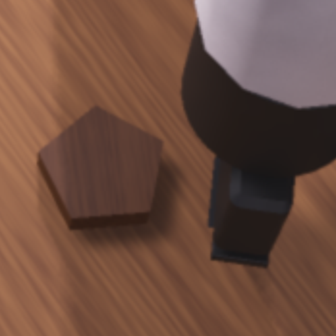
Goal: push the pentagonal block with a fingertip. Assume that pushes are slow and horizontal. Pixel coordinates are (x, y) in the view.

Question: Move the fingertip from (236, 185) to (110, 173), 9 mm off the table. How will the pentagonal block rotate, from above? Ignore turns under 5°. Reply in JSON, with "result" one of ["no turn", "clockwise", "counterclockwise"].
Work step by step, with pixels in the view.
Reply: In the view, it goes mostly left.
The center of mass is at (102, 171).
The push's line passes through the center of mass.
Pushing left, through the center of mass, slides it with almost no turn.
Answer: {"result": "no turn"}
